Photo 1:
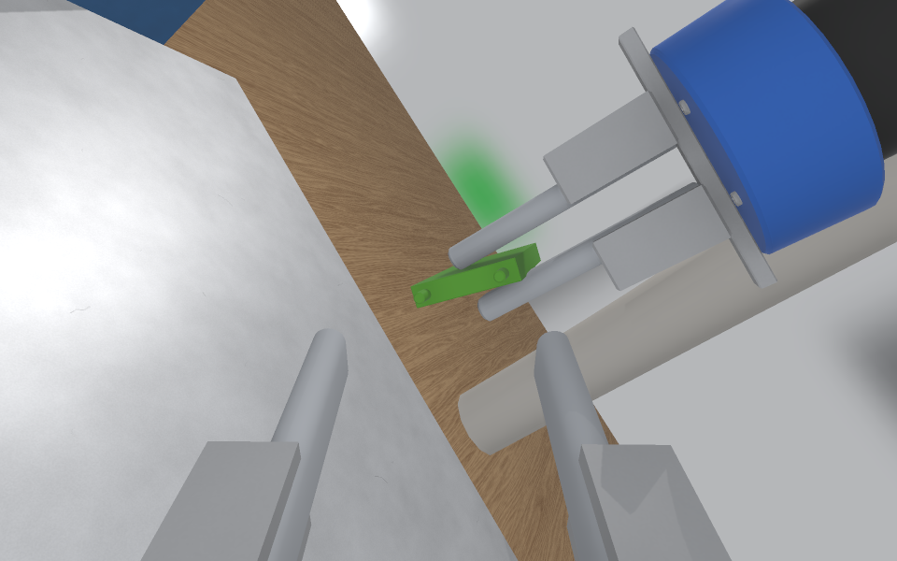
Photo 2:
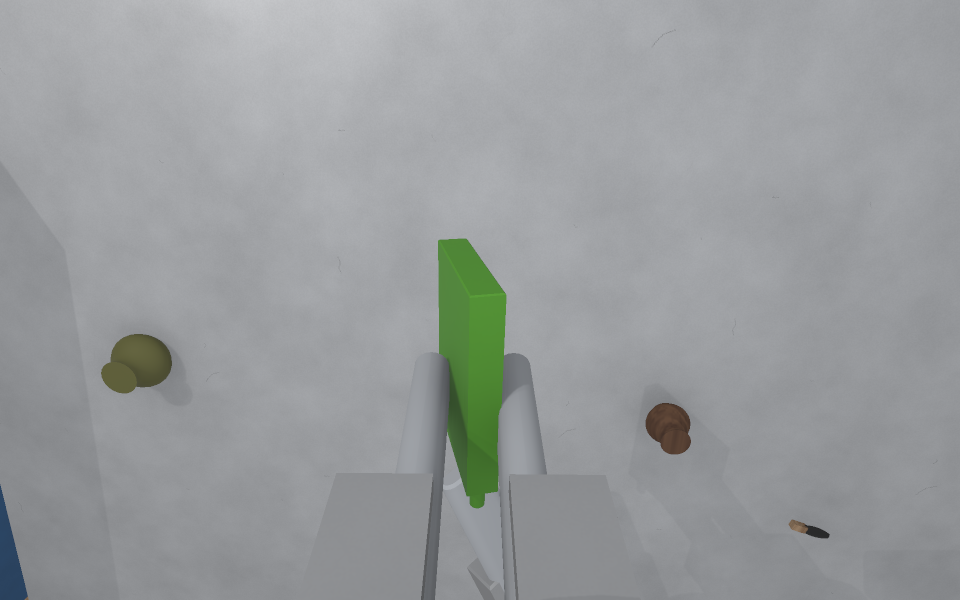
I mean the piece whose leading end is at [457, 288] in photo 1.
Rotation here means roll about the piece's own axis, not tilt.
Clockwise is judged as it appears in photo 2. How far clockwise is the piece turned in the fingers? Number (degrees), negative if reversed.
-13
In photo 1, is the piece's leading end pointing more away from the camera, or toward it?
toward
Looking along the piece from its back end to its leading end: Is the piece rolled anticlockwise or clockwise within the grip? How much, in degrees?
anticlockwise, 13 deg
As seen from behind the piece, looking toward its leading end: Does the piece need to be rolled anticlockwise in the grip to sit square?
no
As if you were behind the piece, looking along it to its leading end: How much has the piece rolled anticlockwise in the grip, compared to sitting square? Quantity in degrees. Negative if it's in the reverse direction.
13
